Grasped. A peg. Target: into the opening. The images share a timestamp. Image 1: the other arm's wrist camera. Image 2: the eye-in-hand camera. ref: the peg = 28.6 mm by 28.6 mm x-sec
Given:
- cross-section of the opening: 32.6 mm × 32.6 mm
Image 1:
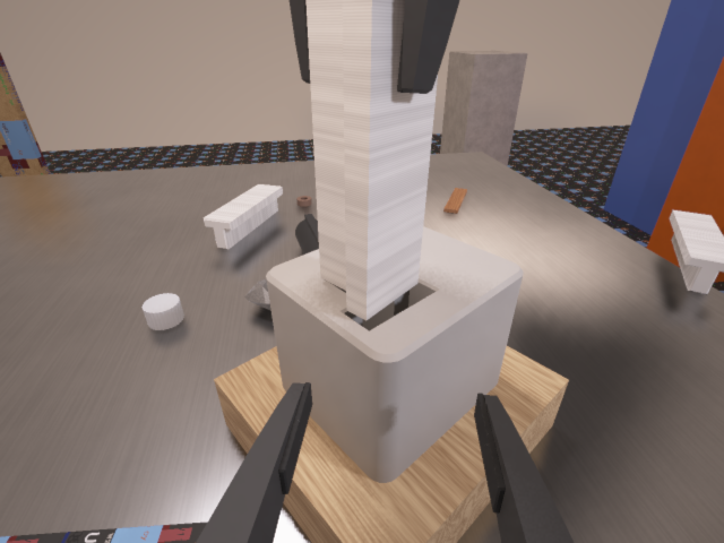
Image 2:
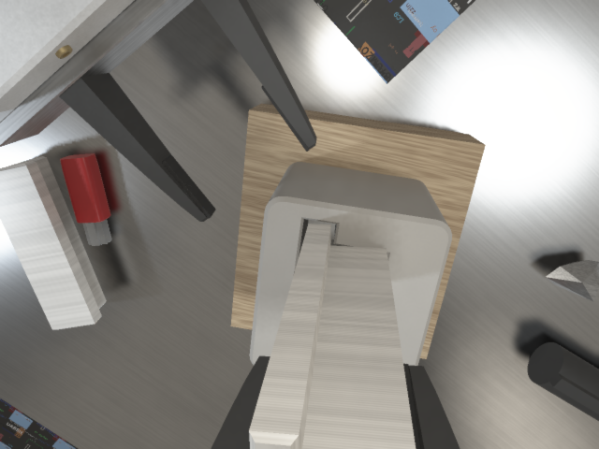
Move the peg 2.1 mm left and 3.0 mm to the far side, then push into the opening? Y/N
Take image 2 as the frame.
No. Twist the peg 7° clockwise, as seen from its tail end. Then make that move, and guide it straight in.
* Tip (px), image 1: [361, 288]
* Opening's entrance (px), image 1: [371, 287]
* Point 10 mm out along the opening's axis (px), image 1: [371, 263]
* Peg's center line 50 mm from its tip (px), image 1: [362, 143]
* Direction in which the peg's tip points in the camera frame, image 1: [-0.01, 0.86, 0.51]
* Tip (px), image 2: [346, 259]
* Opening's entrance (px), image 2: [340, 266]
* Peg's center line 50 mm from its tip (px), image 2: [342, 337]
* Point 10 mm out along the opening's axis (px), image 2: [339, 278]
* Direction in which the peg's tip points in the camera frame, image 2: [0.11, -0.36, 0.93]
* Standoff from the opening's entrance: 0.4 mm
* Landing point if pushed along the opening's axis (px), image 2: [346, 259]
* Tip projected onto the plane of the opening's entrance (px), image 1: [361, 289]

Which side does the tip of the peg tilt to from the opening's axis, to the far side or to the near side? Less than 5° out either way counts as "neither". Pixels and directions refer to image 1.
neither

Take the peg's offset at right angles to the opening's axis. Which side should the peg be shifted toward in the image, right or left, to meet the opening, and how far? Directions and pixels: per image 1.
Right, 3.6 mm
